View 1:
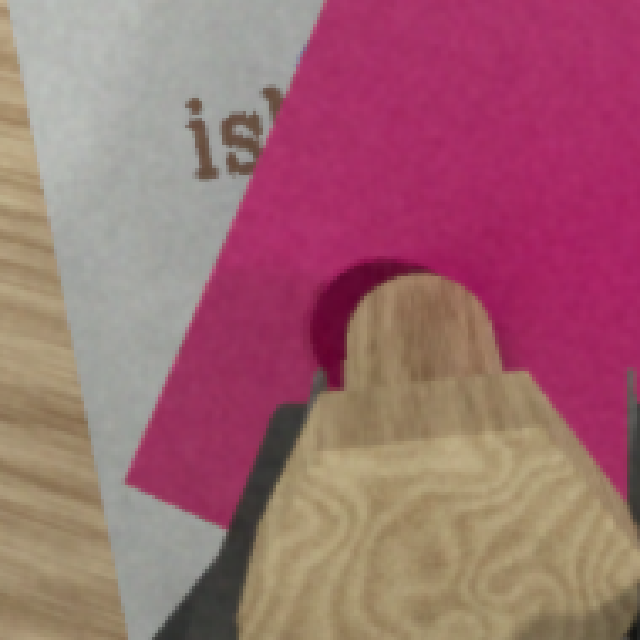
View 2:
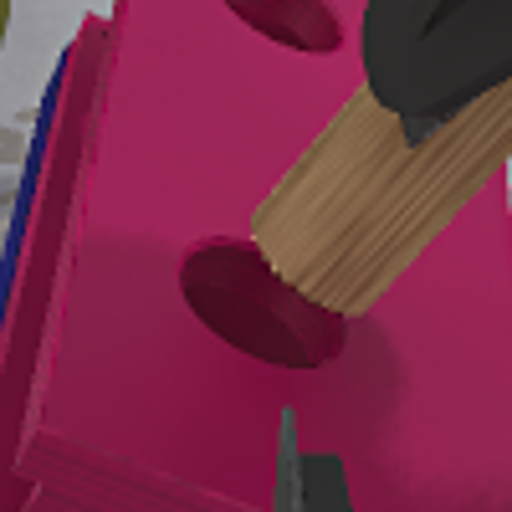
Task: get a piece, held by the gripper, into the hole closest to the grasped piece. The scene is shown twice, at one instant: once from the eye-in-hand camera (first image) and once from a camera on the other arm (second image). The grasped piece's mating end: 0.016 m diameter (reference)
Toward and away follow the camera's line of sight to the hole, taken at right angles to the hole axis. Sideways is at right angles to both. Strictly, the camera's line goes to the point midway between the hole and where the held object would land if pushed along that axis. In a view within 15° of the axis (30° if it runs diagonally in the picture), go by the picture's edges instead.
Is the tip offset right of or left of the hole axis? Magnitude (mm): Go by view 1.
right, 3.0 mm
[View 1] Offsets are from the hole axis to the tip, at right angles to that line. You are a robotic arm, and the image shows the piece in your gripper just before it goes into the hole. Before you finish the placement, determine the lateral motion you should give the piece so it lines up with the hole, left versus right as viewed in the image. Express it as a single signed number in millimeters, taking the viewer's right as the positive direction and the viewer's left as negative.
-3.0 mm
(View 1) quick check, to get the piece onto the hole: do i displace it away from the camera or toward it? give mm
away from the camera, 3.5 mm
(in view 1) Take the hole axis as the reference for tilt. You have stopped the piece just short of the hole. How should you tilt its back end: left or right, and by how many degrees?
Left, 11°
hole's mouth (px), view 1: [389, 341]
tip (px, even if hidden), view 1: [420, 341]
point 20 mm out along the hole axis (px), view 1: [350, 411]
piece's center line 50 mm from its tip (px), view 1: [444, 564]
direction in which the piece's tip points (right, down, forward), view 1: [-0.17, -0.37, 0.92]
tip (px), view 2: [306, 265]
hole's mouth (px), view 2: [262, 300]
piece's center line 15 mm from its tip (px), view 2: [396, 164]
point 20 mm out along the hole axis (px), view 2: [350, 157]
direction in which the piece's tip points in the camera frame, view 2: [-0.56, 0.65, 0.51]
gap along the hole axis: 4.0 mm
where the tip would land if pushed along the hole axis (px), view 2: [289, 292]
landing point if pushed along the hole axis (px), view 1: [426, 328]
